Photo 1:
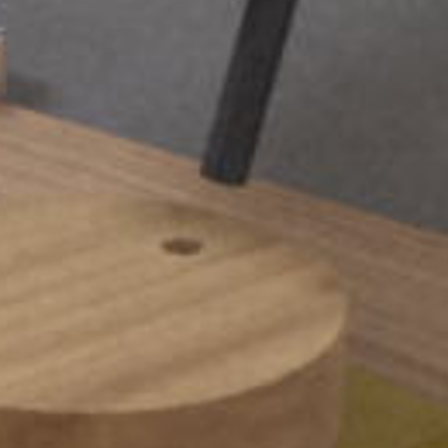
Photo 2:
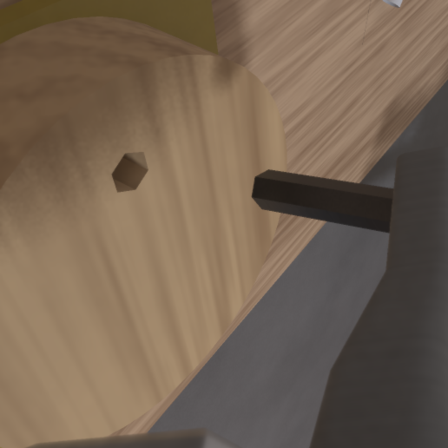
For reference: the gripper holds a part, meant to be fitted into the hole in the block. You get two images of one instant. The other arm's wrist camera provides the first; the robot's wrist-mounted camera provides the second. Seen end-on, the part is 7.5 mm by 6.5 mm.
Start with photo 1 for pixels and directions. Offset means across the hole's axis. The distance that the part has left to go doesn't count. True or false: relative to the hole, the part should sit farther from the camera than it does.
True
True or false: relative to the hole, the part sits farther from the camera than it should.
False
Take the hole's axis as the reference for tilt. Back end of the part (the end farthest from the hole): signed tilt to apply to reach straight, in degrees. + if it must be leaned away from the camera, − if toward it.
-12°
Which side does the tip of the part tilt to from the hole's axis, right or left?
left
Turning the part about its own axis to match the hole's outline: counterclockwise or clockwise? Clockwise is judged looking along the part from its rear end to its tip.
clockwise
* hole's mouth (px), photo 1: [183, 246]
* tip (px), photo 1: [221, 182]
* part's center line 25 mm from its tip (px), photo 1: [265, 26]
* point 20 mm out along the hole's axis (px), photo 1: [186, 133]
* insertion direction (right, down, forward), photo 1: [0.01, 0.94, 0.33]
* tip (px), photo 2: [263, 189]
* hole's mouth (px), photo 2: [130, 172]
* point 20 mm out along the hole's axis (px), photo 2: [226, 218]
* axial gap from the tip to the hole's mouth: 17 mm
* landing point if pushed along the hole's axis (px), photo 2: [191, 155]
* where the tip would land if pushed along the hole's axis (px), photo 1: [217, 280]
